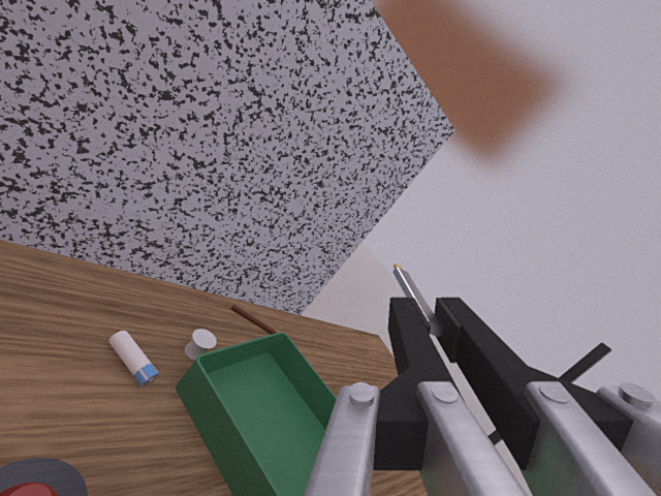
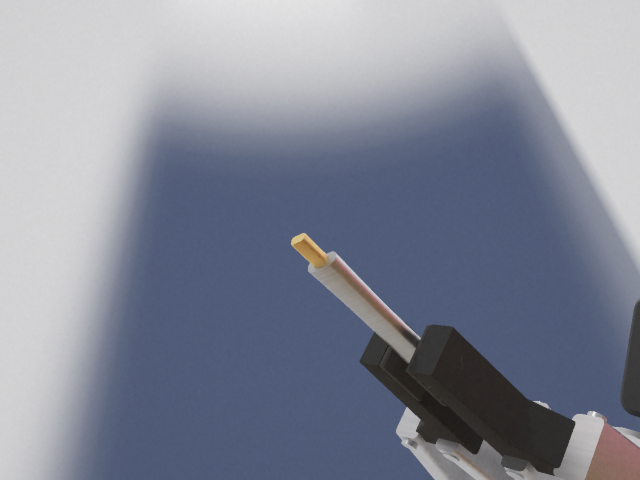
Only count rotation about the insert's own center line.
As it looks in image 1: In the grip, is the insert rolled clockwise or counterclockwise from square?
Clockwise
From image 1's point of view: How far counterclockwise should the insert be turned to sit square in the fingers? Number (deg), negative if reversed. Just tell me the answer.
27
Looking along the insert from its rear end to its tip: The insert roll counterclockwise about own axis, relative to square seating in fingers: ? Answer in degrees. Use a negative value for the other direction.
-27
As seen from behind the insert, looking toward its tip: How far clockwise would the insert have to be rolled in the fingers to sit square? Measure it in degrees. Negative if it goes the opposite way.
-27
